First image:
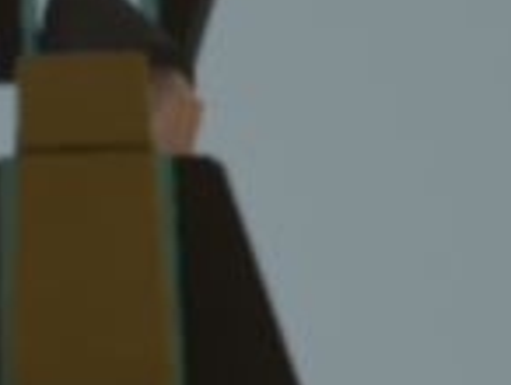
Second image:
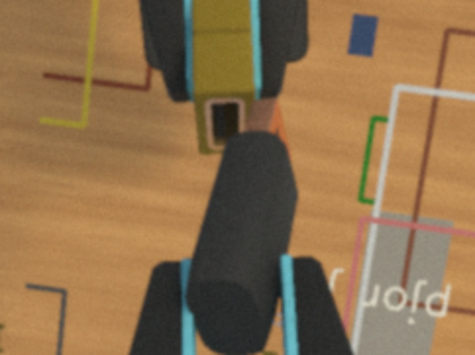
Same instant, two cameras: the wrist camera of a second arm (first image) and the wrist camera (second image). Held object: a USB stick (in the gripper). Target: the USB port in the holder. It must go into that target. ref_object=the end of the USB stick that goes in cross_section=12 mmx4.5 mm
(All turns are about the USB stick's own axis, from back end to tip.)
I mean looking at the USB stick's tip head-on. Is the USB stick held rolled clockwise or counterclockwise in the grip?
clockwise
